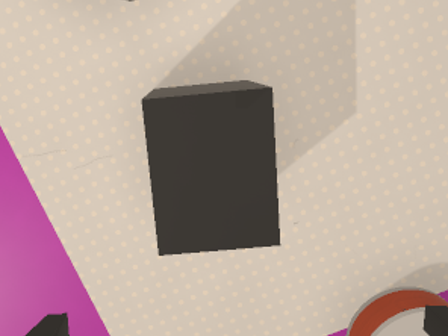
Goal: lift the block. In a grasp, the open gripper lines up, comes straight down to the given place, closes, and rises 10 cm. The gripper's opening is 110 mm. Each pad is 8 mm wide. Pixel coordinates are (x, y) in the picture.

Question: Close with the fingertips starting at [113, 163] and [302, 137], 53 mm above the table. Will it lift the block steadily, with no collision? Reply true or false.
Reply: true
